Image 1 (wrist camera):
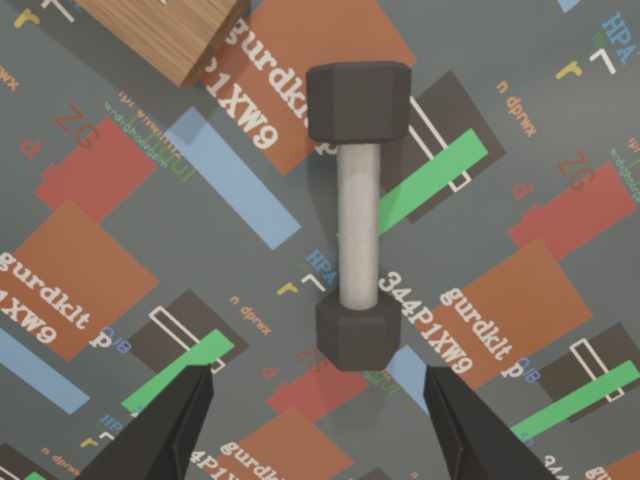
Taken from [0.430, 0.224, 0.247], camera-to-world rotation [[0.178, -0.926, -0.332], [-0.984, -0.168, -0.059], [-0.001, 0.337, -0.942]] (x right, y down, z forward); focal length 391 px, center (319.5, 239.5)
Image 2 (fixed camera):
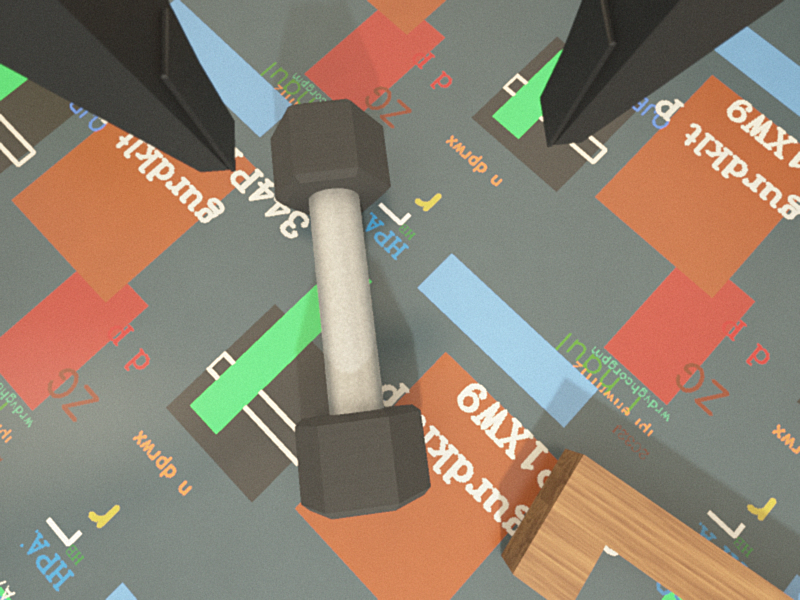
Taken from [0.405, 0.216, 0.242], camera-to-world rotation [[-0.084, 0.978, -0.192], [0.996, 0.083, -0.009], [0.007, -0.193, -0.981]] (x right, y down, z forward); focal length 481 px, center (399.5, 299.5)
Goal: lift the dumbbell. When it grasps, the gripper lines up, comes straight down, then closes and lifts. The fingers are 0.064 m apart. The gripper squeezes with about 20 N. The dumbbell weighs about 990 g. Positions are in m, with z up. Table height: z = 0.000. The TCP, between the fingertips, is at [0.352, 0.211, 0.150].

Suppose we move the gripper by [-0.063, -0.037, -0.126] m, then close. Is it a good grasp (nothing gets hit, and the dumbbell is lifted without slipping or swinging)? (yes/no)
no
